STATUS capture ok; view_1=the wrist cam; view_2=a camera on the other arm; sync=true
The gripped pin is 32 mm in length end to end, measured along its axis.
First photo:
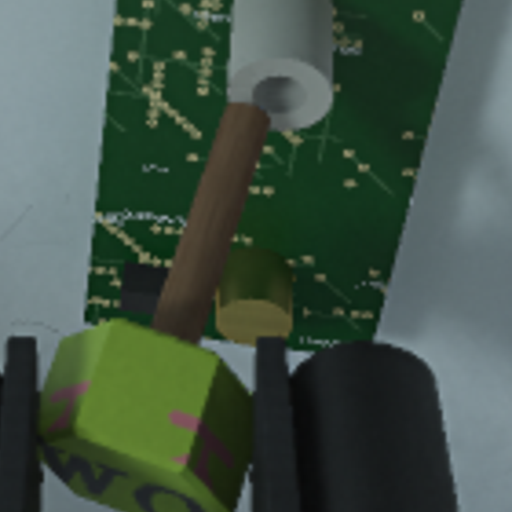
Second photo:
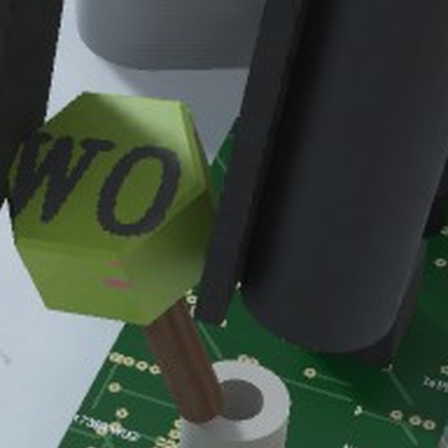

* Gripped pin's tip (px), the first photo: (248, 115)
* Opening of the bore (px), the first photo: (279, 94)
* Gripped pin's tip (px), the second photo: (201, 402)
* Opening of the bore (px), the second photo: (236, 399)
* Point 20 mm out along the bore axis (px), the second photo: (255, 228)
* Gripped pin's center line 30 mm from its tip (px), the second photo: (106, 185)
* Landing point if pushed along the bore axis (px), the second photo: (200, 408)
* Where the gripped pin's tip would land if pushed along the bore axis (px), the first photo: (248, 108)
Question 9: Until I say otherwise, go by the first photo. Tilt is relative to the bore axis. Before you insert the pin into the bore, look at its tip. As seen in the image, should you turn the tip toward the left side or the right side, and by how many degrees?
The left side, 14.0 degrees
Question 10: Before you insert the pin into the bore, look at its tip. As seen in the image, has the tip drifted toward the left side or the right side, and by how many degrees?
The right side, 14.0 degrees
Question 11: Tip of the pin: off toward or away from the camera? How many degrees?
Toward, 12.8°
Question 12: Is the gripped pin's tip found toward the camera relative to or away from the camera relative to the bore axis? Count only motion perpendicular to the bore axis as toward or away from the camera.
Away
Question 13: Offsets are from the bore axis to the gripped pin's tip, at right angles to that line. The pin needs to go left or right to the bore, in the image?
Right
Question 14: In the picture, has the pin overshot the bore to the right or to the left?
It has overshot to the left.
